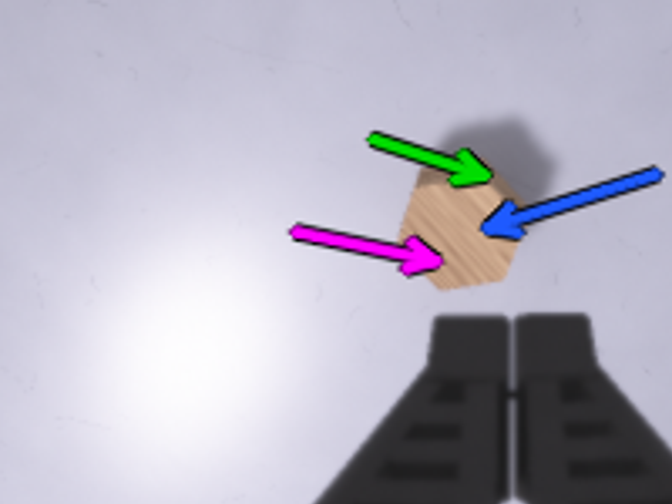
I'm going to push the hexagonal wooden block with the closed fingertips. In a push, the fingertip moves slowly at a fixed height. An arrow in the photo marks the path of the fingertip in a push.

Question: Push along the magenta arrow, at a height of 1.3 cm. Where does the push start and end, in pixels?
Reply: From [296, 231] to [435, 261]

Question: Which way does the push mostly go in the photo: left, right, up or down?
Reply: right

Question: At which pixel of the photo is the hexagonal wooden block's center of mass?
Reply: [461, 224]

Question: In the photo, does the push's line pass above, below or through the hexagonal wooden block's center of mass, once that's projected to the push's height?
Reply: Below it

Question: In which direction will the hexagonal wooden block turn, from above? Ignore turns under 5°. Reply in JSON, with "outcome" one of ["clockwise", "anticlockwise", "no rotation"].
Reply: {"outcome": "anticlockwise"}
